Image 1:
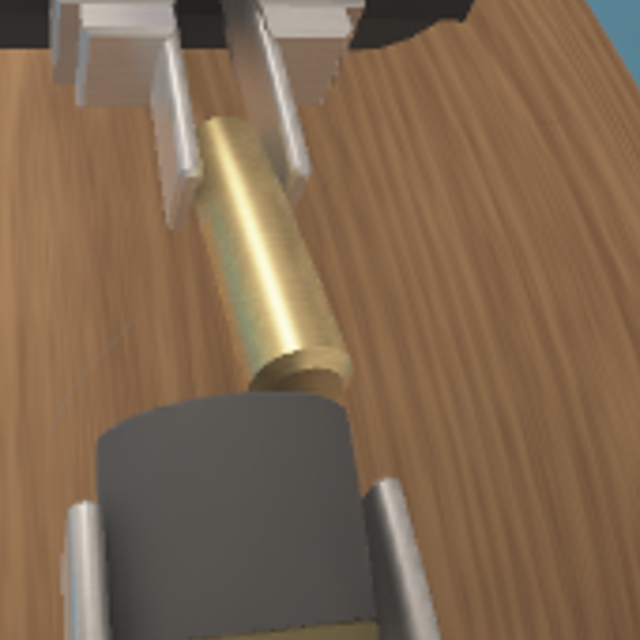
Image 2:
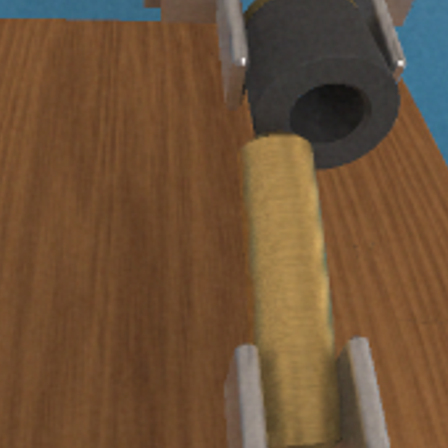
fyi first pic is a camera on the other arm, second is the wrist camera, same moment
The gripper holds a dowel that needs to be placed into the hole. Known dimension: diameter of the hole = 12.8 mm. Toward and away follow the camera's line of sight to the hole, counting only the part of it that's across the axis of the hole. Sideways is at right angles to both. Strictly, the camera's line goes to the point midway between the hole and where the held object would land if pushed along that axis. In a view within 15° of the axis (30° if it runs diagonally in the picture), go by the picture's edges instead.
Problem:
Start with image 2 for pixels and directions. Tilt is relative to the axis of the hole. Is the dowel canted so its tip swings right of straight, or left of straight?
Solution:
Right

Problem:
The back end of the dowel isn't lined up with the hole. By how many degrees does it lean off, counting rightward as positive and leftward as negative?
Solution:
-6°

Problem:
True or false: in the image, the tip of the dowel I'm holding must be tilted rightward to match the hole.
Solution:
False

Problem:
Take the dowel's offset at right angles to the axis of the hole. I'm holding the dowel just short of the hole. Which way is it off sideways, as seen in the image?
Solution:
Left.

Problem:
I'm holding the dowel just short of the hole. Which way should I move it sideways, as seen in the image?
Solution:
Right.

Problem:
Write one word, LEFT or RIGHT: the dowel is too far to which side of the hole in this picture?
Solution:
LEFT

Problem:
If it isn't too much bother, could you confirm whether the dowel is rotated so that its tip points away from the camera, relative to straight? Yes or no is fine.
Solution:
No

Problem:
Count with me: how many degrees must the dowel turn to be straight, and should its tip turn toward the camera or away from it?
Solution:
18 degrees, away from the camera.

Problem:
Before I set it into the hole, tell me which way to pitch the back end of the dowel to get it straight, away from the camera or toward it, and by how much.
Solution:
Toward the camera by 18°
